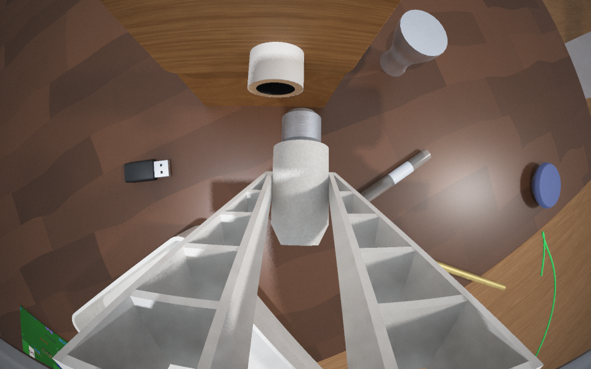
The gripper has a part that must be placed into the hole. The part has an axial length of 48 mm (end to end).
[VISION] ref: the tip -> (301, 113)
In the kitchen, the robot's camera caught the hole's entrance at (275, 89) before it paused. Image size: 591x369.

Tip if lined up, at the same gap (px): (274, 113)
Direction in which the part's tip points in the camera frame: [0.01, -0.98, 0.19]
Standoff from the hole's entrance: 10 mm
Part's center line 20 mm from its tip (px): (300, 165)
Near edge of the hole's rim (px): (274, 82)

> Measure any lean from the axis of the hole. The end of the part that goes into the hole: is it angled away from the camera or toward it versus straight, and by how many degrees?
Away from the camera, 11°
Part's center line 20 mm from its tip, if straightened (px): (300, 166)
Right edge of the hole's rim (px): (294, 89)
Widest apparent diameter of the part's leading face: 27 px
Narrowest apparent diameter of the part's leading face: 11 px
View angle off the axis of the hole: 71°
